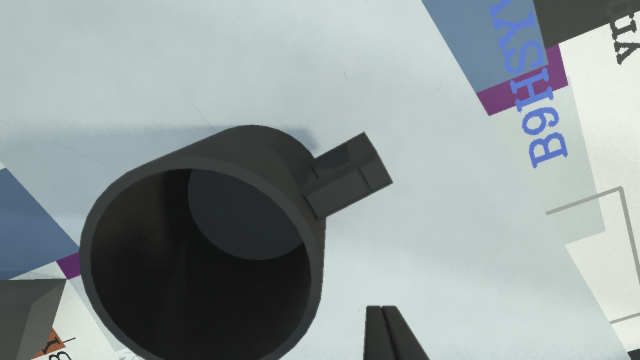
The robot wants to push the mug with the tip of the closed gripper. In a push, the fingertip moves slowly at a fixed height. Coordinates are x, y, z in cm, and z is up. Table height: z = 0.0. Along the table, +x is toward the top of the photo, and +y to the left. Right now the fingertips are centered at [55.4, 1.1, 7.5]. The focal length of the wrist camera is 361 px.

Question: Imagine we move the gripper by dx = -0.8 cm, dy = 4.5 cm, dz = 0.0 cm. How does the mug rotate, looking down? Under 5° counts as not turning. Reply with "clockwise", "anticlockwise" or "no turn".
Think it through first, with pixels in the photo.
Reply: The push goes from [380, 312] to [245, 330].
In the photo, it goes mostly left.
The center of mass is at [250, 214]. Projected to the push's height, it's at [222, 259].
The push's line passes below the center of mass.
Pushing left, below the center of mass, turns it clockwise.
Answer: clockwise

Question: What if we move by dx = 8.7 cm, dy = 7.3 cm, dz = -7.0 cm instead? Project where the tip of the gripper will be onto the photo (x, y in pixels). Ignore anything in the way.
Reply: [211, 51]

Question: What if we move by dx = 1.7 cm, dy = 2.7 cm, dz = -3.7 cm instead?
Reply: [305, 221]

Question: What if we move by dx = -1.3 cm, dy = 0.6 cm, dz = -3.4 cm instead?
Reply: [354, 290]

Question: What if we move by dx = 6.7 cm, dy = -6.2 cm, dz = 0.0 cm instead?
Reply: [616, 105]
